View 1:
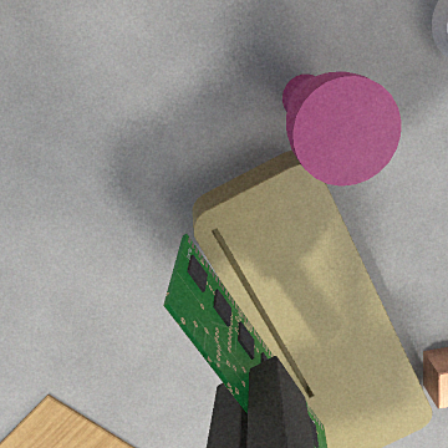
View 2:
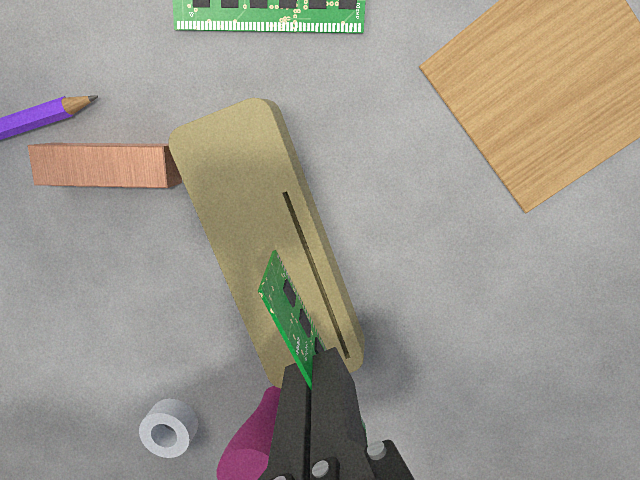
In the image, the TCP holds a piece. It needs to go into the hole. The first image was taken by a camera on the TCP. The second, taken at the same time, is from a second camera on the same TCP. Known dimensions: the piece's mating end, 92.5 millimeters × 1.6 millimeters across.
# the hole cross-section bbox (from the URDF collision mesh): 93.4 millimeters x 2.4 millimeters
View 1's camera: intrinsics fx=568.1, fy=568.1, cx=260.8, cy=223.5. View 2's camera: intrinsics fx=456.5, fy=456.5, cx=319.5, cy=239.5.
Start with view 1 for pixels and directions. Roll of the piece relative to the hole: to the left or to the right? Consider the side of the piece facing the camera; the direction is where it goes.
left
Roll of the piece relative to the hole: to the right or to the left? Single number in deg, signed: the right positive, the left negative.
-5
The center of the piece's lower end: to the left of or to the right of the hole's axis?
left
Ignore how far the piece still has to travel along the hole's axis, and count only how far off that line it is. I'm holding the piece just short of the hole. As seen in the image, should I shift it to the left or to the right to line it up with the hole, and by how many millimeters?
To the right, 4.6 mm
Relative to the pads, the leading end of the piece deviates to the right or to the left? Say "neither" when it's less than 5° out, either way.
neither
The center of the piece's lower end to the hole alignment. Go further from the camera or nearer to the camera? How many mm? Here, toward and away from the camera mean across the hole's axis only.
further, 16.3 mm
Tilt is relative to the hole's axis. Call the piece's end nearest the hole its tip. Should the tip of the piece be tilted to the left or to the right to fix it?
The tip should be tilted to the left.
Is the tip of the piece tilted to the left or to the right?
The tip is tilted to the right.
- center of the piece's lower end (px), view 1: (258, 338)
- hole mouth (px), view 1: (266, 319)
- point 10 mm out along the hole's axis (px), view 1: (270, 332)
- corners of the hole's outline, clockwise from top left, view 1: (213, 234), (218, 231), (312, 393), (307, 395)
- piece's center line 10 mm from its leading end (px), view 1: (259, 355)
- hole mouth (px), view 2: (317, 279)
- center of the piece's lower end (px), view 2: (321, 342)
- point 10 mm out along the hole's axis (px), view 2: (315, 286)
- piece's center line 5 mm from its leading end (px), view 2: (321, 347)
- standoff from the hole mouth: 35.7 mm
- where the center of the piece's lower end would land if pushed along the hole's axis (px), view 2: (329, 308)
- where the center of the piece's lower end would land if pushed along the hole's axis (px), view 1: (247, 289)
